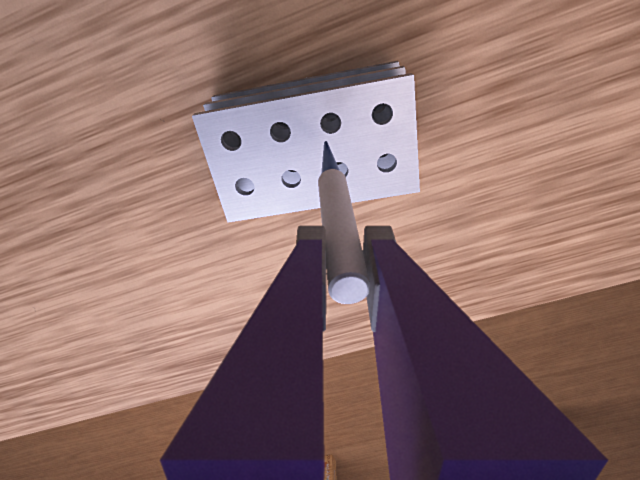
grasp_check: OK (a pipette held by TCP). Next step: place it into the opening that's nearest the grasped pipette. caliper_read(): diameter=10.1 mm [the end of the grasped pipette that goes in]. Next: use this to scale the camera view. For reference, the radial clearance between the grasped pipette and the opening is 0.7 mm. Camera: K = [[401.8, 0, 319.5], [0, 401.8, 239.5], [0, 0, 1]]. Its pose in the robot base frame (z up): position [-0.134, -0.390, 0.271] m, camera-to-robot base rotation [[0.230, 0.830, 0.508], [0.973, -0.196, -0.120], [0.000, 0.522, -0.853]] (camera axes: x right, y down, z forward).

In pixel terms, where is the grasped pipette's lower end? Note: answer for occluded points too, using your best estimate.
(325, 142)
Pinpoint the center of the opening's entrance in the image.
(330, 123)
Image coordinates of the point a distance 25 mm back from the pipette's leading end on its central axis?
(328, 162)
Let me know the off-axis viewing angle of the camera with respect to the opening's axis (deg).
15.4
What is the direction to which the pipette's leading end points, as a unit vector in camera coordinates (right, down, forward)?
[-0.05, -0.57, 0.82]
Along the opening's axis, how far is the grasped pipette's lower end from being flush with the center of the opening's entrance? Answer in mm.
9.9 mm
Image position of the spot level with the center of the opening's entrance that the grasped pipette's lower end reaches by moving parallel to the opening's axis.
(325, 137)
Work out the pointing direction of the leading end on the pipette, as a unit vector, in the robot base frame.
[-0.07, -0.03, -1.00]
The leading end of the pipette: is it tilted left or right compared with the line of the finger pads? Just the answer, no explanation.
left
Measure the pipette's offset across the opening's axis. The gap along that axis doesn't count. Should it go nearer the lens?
Yes
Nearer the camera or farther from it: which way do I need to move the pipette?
Nearer the camera.
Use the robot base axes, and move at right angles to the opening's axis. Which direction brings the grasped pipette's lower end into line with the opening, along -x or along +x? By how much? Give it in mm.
6.7 mm -x
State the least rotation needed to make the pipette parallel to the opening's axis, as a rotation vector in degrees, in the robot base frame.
[2, -4, 0]
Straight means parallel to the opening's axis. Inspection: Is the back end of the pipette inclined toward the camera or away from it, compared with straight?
The back end is inclined 3.6° away from the camera.
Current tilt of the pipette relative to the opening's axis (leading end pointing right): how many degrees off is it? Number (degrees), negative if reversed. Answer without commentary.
-2.5
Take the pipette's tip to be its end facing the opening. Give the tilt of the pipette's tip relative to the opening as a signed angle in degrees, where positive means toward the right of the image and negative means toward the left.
-2.5°
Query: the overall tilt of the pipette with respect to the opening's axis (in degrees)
4.4
